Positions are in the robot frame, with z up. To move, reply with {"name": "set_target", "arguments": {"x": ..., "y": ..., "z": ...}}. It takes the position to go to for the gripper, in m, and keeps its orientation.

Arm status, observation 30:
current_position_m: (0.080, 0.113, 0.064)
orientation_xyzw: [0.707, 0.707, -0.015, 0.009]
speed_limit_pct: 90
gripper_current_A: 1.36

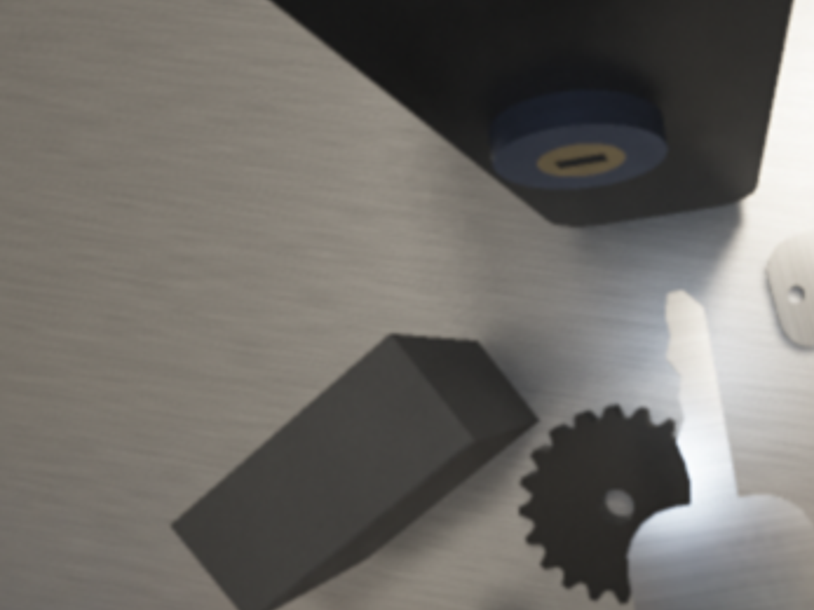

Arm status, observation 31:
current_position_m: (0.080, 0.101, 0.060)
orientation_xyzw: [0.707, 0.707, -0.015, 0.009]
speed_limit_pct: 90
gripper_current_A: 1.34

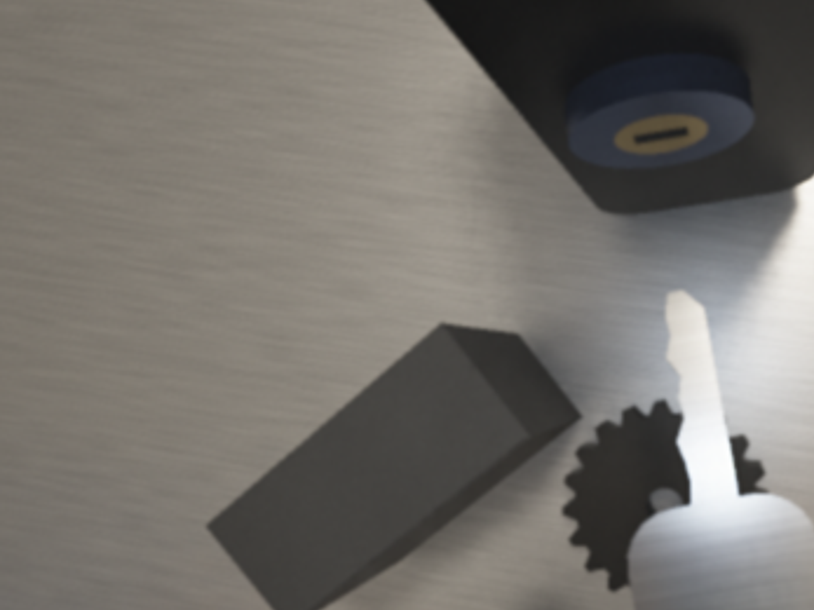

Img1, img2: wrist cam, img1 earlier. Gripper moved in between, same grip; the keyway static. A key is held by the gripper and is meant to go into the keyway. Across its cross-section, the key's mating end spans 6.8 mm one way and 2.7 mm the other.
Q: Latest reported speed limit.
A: 90%
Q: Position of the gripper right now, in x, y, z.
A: (0.080, 0.101, 0.060)
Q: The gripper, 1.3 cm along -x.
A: {"name": "set_target", "arguments": {"x": 0.067, "y": 0.101, "z": 0.060}}
